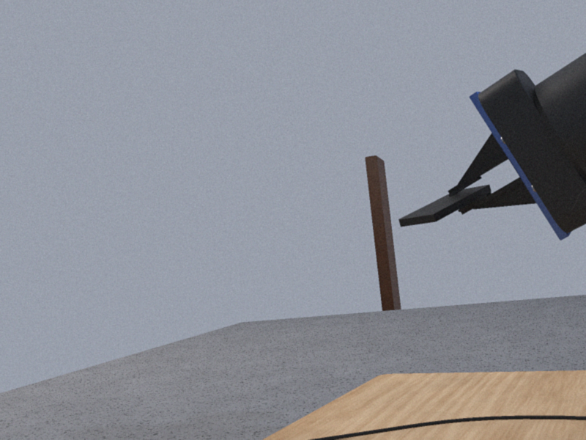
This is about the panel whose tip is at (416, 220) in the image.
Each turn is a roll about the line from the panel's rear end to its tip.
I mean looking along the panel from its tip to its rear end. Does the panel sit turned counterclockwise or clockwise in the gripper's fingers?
Clockwise

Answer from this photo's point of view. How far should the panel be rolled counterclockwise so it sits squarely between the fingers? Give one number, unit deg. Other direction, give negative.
19

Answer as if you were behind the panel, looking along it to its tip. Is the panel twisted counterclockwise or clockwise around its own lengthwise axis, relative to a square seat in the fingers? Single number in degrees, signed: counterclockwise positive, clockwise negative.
19

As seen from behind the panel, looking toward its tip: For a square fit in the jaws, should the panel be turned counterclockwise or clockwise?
Clockwise
